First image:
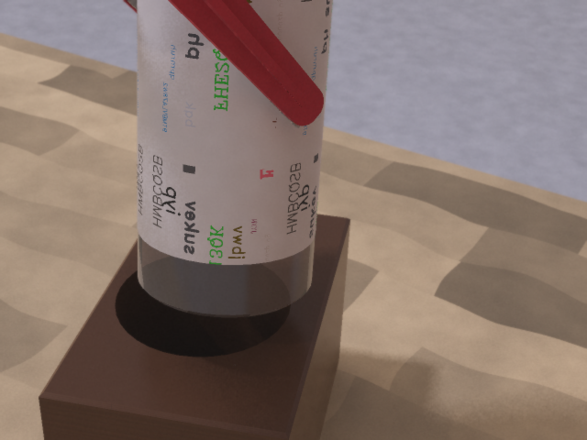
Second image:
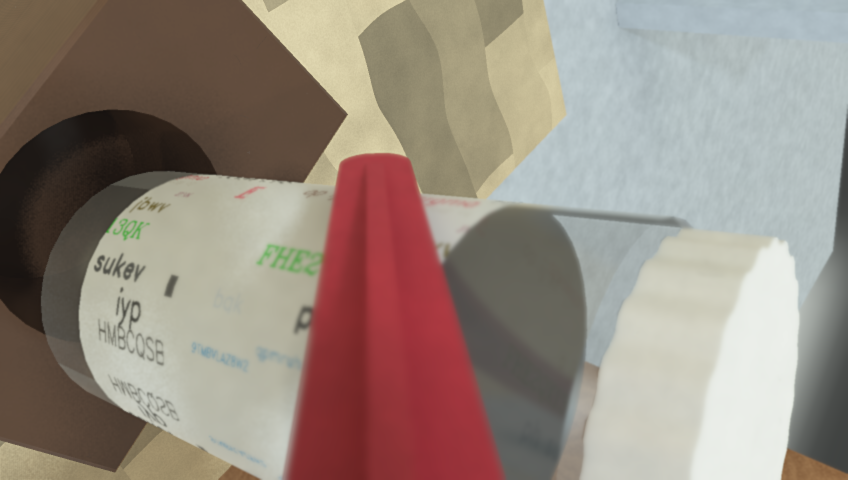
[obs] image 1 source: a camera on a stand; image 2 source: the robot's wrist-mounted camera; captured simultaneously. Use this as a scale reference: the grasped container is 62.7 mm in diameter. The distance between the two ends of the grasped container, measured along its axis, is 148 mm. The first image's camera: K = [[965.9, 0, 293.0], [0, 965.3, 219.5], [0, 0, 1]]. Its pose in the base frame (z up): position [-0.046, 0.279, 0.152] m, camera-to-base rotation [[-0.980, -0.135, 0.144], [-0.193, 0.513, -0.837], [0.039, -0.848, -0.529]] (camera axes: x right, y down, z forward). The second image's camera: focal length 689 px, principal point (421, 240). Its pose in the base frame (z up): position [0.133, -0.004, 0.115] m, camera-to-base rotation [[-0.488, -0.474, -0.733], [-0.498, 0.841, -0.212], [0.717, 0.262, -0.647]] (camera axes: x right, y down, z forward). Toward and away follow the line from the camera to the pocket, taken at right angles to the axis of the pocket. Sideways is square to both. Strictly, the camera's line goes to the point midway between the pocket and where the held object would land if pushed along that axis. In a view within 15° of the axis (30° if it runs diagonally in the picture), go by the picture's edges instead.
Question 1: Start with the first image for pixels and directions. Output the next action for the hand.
Tilt the grasped container's back end 9.5° toward the camera, pivoting on its leading end. Move the grasped container 8.0 mm left and 9.9 mm away from the camera. Then guide it straight in.
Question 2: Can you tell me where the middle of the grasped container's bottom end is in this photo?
(225, 279)
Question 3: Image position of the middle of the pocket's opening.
(203, 300)
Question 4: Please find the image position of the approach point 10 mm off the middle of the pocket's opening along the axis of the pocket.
(203, 278)
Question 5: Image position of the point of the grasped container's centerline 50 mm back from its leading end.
(230, 147)
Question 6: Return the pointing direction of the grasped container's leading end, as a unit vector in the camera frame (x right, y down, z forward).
[-0.06, 0.92, 0.38]
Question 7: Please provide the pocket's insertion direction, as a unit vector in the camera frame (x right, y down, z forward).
[-0.04, 0.85, 0.53]
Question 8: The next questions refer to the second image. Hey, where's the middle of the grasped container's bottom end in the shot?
(159, 287)
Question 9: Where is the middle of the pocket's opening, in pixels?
(118, 230)
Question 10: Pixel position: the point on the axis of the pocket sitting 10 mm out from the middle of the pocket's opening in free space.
(134, 239)
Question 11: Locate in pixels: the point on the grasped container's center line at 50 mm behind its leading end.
(282, 321)
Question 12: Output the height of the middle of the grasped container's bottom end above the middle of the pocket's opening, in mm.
16.8 mm
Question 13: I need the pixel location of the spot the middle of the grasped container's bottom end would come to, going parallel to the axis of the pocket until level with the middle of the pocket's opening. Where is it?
(132, 269)
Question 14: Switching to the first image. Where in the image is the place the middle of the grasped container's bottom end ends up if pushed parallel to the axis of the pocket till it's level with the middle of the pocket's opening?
(225, 316)
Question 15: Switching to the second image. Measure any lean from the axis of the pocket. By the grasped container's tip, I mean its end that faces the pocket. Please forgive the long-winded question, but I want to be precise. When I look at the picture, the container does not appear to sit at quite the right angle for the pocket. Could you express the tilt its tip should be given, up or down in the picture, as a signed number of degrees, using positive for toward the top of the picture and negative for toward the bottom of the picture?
+9.6°
